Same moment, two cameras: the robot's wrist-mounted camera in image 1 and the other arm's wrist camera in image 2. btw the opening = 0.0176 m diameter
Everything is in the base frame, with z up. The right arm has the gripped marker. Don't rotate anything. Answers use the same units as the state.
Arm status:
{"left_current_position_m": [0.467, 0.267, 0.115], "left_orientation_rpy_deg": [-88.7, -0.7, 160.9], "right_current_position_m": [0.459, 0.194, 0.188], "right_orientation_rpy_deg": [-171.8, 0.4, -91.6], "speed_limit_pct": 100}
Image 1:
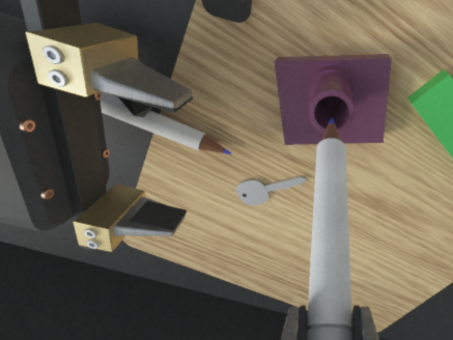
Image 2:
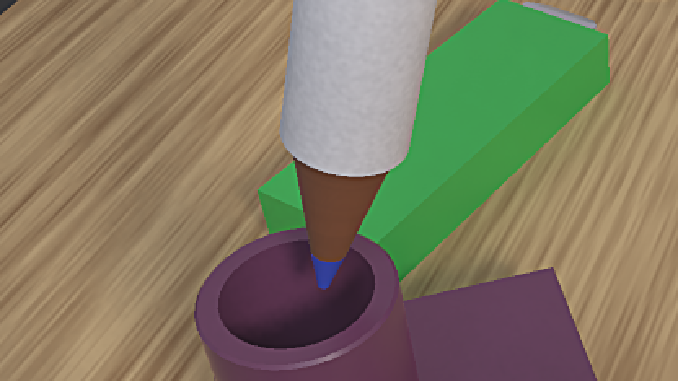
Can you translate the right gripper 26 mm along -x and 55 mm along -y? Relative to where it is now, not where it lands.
[-0.026, -0.055, 0.000]
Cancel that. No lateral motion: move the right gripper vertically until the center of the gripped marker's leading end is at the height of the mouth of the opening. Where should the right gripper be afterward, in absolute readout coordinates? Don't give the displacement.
[0.459, 0.194, 0.188]
